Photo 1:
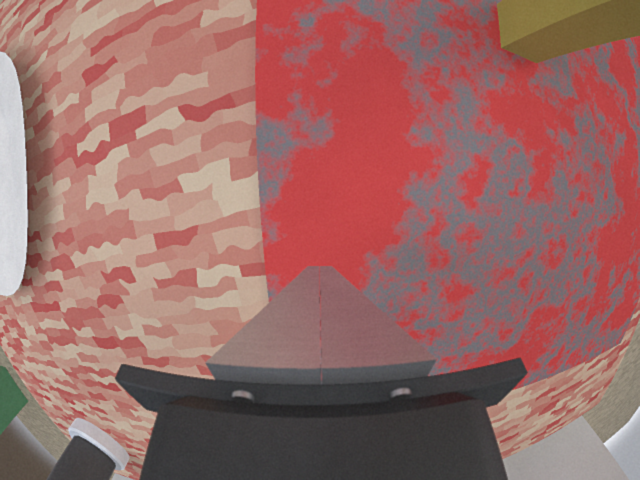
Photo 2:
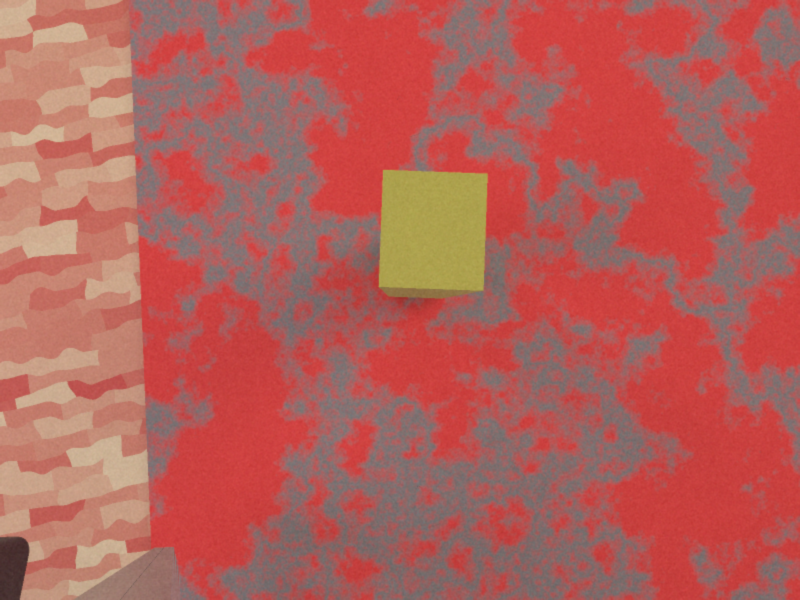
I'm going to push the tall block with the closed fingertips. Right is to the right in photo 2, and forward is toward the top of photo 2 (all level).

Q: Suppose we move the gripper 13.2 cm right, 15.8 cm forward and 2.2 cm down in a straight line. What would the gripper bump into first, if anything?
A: The tall block
